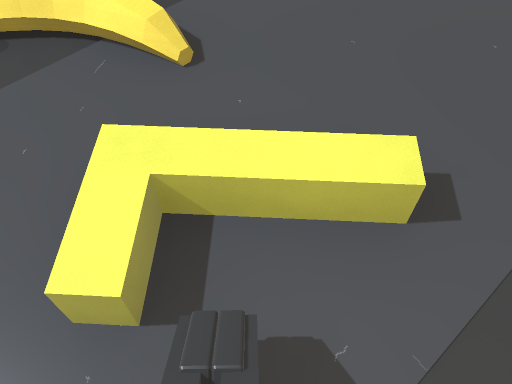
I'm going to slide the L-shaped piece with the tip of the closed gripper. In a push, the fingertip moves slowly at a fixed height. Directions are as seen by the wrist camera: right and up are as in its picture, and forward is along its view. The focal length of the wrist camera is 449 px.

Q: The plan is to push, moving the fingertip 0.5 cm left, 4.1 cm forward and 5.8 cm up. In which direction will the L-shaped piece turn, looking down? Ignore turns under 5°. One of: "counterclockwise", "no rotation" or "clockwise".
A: no rotation
